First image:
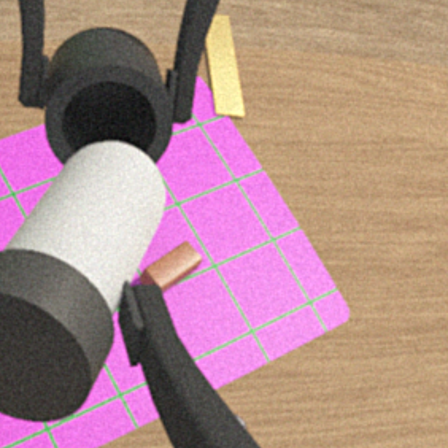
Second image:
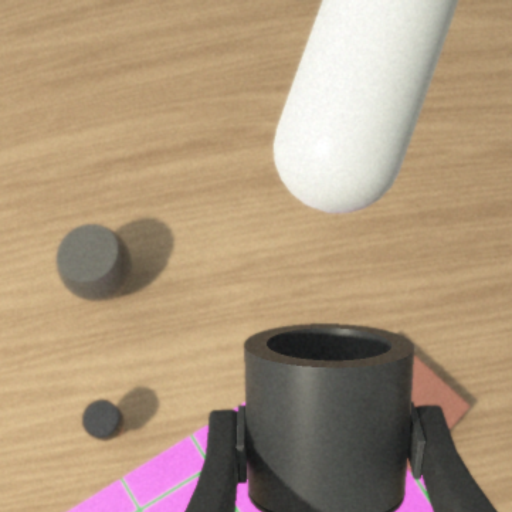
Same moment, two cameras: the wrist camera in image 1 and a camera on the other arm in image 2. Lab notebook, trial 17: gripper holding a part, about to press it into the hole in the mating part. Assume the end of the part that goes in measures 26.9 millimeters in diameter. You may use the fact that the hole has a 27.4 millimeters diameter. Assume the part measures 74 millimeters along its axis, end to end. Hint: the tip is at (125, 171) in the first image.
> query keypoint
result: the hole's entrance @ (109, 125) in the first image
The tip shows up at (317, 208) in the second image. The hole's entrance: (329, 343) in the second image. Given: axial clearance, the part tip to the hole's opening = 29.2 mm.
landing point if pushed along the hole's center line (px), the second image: (317, 344)
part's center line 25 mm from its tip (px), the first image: (94, 222)
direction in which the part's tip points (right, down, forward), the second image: [-0.32, 0.91, 0.27]
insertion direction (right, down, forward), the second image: [0.02, 0.93, 0.37]
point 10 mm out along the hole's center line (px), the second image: (329, 298)
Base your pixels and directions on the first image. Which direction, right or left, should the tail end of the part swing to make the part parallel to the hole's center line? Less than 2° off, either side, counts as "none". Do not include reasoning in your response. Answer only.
right
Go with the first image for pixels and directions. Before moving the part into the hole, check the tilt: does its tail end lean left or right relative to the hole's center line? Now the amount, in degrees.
20° left
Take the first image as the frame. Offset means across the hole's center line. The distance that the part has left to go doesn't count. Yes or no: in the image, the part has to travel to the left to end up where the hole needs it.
Yes
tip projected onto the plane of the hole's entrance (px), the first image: (118, 124)
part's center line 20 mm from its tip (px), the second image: (348, 120)
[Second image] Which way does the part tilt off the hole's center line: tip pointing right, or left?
left
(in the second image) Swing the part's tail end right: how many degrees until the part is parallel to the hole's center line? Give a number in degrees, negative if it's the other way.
-19
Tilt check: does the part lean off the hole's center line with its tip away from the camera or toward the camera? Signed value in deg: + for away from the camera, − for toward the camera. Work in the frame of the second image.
-7
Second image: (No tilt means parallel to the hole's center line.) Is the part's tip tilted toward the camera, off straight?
Yes.
